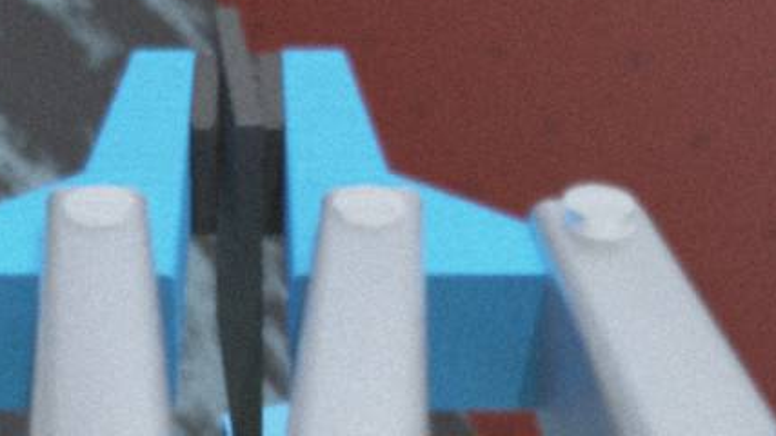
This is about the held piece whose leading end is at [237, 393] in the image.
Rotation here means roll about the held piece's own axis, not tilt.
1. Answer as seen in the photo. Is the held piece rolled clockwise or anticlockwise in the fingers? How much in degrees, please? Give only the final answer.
5 degrees anticlockwise
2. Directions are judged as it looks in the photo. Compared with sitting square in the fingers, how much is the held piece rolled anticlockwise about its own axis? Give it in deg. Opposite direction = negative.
5
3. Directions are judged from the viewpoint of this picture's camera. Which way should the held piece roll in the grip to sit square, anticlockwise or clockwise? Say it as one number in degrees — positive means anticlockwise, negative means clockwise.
-5
